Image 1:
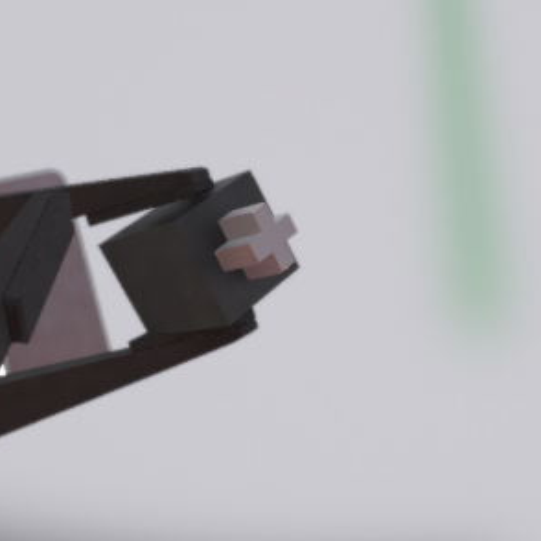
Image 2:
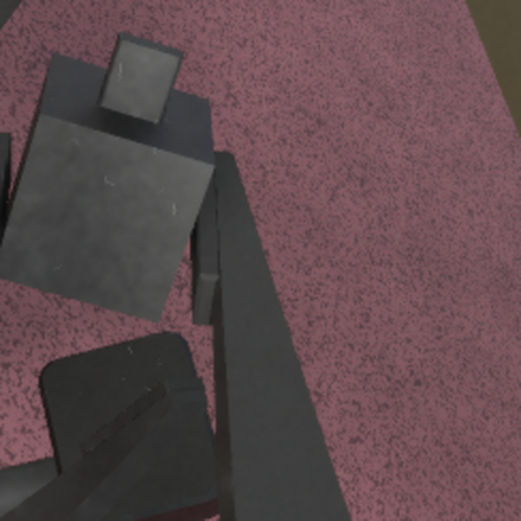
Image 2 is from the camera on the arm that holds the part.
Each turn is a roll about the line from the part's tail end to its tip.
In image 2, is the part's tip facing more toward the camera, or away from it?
away

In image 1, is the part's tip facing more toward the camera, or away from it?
toward

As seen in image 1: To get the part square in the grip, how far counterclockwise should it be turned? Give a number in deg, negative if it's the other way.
-12.9

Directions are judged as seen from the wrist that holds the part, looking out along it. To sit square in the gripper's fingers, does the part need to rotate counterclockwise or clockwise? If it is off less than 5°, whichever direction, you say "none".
counterclockwise

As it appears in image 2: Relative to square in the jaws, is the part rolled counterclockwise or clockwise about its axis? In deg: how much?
clockwise, 12.9°

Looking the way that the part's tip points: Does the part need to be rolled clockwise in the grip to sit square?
no
